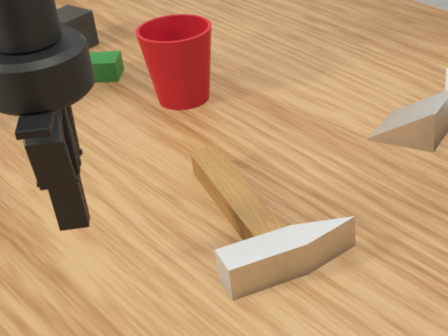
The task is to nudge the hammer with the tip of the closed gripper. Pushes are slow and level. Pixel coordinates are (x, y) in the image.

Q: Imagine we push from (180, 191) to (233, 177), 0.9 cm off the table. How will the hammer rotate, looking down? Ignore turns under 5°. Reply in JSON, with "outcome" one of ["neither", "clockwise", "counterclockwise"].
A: {"outcome": "clockwise"}
